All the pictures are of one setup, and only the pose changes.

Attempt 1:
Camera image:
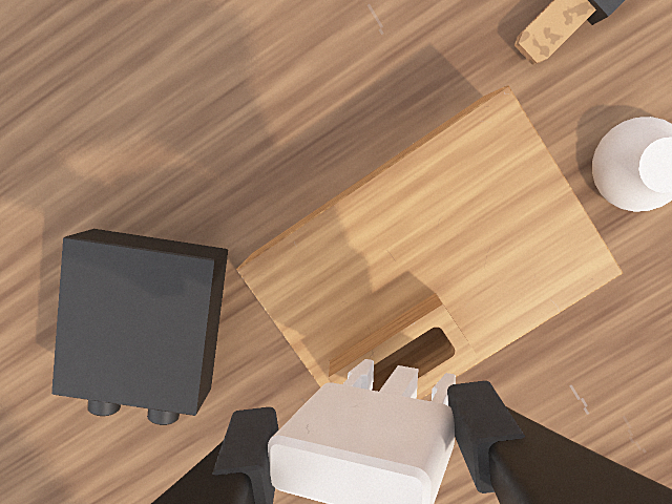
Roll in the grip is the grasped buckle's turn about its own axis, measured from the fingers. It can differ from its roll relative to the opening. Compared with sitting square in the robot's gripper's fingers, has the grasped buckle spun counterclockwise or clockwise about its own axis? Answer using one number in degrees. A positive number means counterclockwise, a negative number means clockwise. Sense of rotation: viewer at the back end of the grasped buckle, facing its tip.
-10
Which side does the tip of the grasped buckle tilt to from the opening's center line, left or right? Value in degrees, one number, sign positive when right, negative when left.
+20
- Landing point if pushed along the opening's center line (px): (406, 374)
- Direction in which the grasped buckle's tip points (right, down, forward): [0.36, -0.17, 0.92]

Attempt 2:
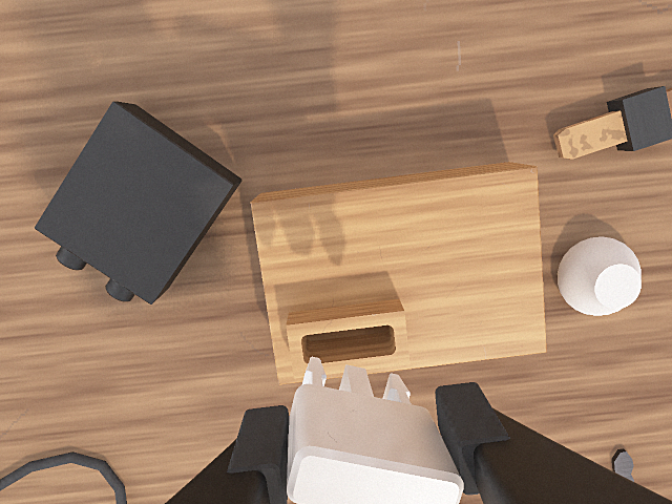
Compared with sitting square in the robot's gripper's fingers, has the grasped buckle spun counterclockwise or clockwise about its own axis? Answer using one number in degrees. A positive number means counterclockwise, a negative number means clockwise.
-21
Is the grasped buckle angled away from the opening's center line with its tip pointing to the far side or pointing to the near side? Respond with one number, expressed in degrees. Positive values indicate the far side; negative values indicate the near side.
0
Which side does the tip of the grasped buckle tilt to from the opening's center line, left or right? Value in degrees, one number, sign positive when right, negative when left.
-3
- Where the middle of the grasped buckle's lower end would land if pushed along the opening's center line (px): (348, 344)
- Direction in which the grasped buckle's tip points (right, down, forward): [-0.06, -0.19, 0.98]
